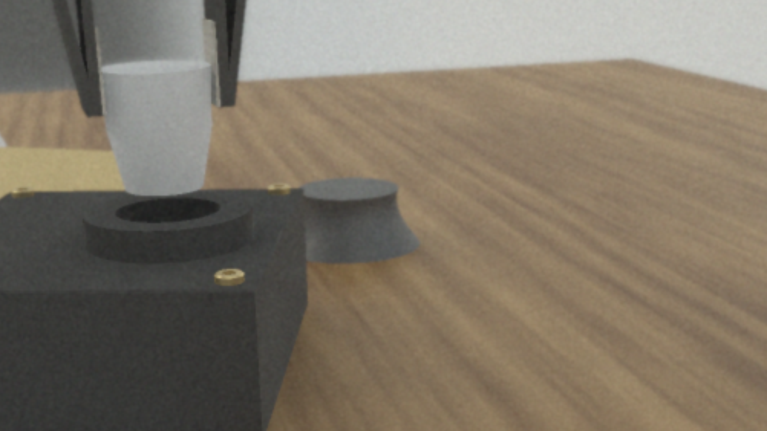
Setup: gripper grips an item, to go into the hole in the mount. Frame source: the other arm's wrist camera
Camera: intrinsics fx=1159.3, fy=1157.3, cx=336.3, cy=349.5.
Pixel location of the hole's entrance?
[167, 209]
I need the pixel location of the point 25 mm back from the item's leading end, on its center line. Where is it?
[154, 67]
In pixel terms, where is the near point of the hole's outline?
[168, 222]
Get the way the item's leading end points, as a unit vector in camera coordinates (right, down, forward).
[0.03, 0.94, 0.35]
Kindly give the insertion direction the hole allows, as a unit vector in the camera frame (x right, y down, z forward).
[0.03, 0.94, 0.35]
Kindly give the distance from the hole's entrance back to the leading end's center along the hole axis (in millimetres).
3.9 mm
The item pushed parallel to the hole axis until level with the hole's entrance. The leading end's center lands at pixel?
[165, 205]
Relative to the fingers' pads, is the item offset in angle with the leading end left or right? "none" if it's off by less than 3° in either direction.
none
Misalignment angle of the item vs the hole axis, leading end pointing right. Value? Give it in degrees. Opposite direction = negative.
0
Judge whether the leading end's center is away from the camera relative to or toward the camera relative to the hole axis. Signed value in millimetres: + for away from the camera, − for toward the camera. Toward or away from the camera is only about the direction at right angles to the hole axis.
4.5
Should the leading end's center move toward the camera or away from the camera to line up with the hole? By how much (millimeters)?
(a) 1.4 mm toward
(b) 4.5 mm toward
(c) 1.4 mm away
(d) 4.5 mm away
b
